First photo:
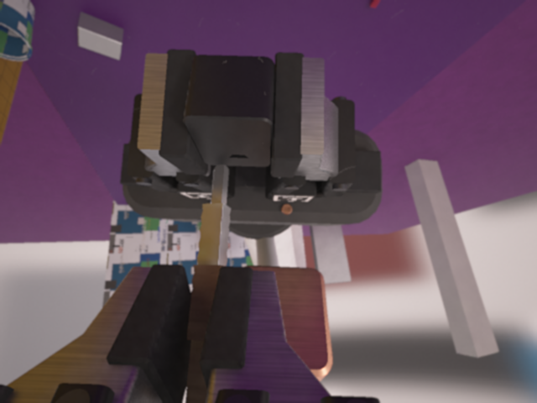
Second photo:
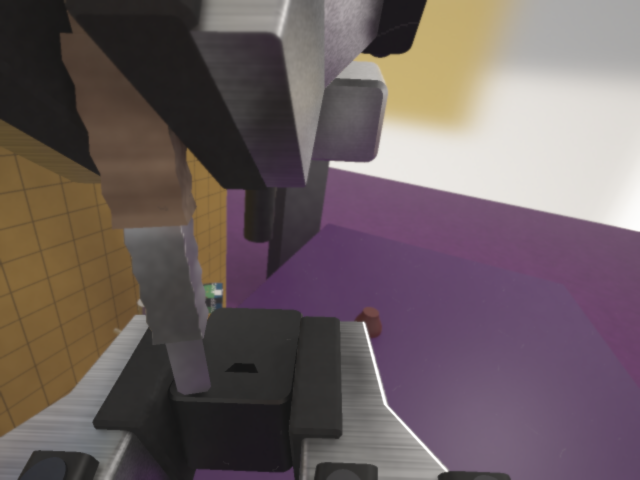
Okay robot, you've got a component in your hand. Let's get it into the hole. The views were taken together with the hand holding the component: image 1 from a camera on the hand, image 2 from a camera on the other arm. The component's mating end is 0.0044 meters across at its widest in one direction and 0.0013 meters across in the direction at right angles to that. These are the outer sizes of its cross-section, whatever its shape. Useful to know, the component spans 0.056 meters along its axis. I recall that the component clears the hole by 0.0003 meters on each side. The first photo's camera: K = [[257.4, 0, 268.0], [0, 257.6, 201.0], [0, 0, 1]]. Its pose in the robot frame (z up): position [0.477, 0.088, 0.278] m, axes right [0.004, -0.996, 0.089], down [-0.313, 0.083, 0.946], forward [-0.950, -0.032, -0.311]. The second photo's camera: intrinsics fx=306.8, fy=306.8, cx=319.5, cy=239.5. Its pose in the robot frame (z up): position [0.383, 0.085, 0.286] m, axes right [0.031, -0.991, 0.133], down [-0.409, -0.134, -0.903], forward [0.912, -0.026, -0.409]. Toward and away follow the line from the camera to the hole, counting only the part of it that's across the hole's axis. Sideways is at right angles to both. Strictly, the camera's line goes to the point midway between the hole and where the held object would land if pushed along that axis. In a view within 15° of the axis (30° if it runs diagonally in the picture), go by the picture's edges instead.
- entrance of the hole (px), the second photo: (242, 367)
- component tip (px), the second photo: (196, 390)
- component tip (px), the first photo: (220, 165)
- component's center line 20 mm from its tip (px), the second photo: (169, 268)
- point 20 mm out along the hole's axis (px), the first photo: (232, 234)
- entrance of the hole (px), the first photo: (238, 156)
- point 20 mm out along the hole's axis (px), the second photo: (229, 252)

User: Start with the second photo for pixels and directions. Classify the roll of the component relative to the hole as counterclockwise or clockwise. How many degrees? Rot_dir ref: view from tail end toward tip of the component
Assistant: 13.0 degrees counterclockwise
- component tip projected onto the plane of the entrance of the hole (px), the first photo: (220, 164)

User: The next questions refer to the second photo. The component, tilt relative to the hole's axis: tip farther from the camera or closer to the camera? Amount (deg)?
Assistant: 1.3 degrees farther
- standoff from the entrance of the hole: 0 mm
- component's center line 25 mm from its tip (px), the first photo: (212, 260)
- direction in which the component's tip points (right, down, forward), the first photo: [0.02, -0.96, 0.29]

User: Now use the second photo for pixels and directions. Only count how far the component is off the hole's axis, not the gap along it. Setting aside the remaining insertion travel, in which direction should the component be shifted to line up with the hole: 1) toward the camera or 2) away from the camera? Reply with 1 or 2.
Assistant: 2
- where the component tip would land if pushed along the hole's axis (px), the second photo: (196, 392)
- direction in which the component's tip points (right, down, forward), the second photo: [-0.02, 0.90, 0.43]
